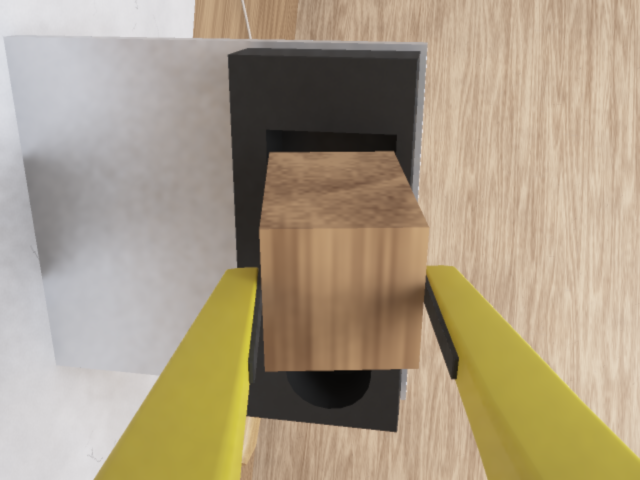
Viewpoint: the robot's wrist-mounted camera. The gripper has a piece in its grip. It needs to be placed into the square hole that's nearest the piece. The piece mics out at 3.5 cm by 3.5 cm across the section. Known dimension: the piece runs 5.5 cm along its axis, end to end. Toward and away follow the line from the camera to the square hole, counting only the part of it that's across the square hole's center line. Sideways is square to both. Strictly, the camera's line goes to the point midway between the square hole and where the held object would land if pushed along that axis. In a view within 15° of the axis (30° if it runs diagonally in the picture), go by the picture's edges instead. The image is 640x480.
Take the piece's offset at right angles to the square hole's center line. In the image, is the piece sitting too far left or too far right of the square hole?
Right
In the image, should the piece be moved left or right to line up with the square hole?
Left
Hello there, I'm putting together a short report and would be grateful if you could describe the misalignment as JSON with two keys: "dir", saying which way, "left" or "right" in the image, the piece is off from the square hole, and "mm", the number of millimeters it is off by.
{"dir": "right", "mm": 2.3}
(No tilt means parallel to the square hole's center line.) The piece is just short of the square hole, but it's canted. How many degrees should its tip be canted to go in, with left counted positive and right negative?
-11.5°
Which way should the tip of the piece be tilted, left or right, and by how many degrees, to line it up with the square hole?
Right, 11.5 degrees
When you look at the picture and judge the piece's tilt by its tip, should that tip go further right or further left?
The tip should go further right.
